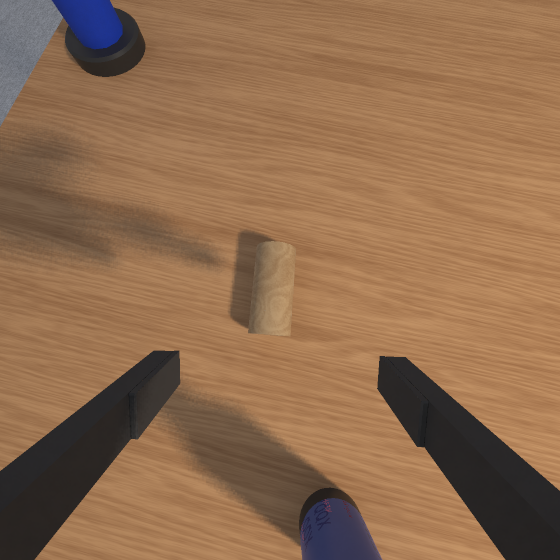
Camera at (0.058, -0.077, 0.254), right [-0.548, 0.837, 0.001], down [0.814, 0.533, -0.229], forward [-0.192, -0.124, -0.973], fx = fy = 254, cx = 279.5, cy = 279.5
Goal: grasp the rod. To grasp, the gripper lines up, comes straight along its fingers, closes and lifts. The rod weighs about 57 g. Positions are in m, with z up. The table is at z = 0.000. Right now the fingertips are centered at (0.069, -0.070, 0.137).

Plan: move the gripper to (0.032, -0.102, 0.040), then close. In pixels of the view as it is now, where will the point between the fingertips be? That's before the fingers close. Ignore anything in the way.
(272, 297)

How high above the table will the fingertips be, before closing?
0.040 m

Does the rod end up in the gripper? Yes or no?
No

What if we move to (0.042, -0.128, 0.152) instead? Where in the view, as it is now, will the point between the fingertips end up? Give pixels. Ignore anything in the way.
(200, 240)

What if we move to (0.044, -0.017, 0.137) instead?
(415, 391)
